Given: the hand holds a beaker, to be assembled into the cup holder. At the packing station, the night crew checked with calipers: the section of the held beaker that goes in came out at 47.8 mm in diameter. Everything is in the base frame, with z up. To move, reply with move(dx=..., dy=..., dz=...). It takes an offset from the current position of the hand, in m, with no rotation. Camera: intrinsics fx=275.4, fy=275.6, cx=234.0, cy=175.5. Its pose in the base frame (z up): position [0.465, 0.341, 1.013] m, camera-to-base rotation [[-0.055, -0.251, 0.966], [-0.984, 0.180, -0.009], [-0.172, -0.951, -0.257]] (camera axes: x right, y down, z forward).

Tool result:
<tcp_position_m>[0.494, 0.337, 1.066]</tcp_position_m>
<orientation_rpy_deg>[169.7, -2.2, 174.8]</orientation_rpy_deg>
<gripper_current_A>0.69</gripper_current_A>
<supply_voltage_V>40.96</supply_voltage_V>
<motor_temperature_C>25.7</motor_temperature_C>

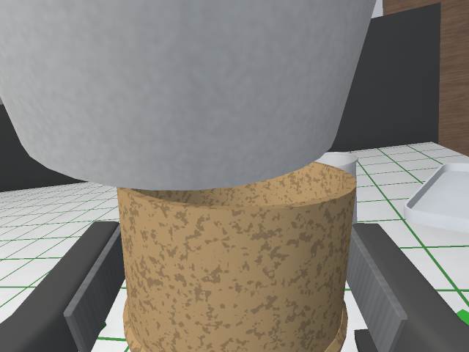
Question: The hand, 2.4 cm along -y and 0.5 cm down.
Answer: move(dx=0.000, dy=-0.024, dz=-0.005)
